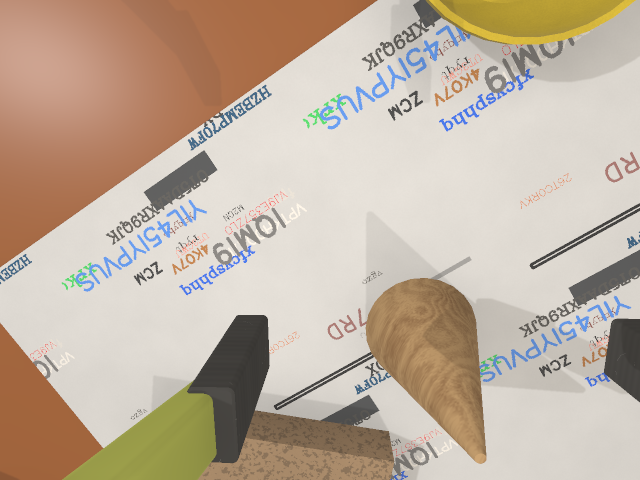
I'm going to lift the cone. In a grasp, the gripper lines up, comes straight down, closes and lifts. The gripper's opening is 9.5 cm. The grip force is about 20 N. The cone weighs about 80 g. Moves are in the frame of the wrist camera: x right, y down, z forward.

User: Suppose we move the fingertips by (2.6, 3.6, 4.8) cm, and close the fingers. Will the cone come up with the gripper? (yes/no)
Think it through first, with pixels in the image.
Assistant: Open fingertips: (347, 399) and (584, 404)
Their height above the table: 8.3 cm
Way in: clear.
The fingers overlap it by 2.3 cm from their tips.
Width at the pads: 1.7 cm
Once gripped, the pads press on it about 15° from head-on.
Weight: about 80 g
Center of mass: (430, 352), 0.4 cm horizontally from the middle of where it's gripped
The pads can hold that.
Answer: yes

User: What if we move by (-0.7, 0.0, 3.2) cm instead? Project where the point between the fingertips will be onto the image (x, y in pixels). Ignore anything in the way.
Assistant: (390, 321)

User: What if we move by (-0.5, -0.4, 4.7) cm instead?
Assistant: (386, 303)

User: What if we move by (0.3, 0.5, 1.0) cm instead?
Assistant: (434, 352)

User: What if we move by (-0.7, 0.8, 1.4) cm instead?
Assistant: (398, 356)
